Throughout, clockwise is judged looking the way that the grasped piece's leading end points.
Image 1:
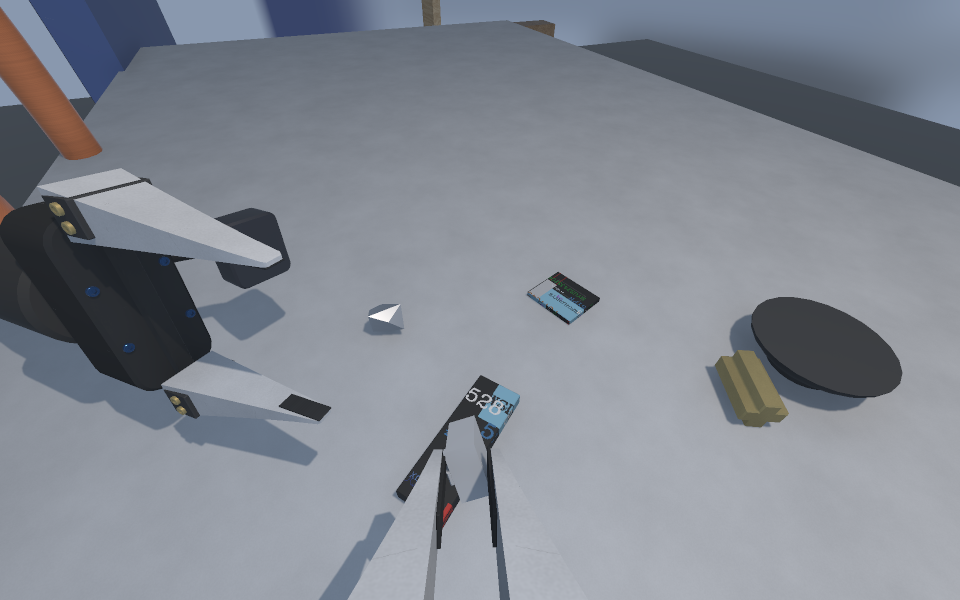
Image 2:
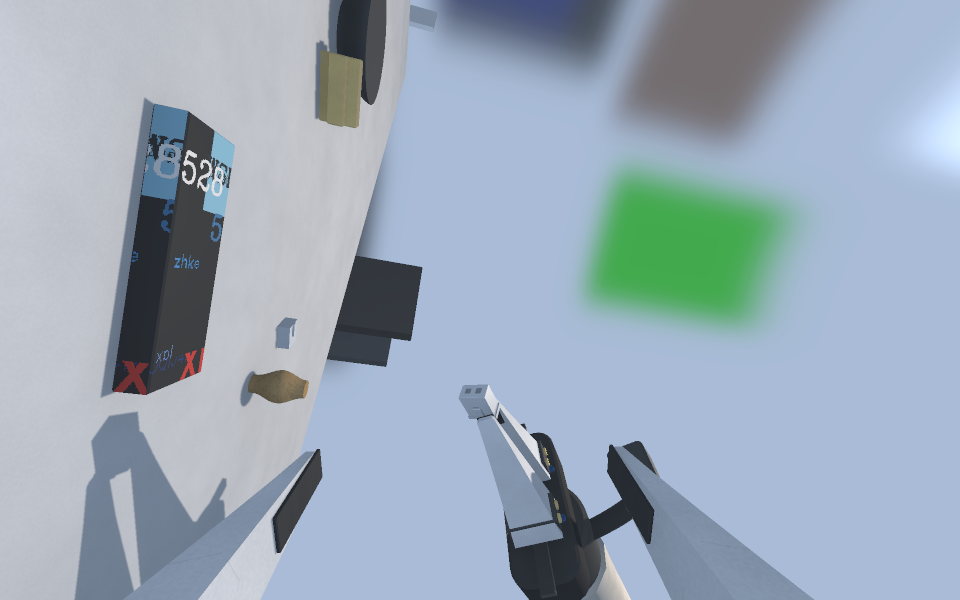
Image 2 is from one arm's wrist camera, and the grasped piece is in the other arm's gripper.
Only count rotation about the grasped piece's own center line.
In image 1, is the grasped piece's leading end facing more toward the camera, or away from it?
away
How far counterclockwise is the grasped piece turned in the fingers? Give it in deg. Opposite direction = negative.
18
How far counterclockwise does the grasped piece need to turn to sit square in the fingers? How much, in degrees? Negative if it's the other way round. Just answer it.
-18
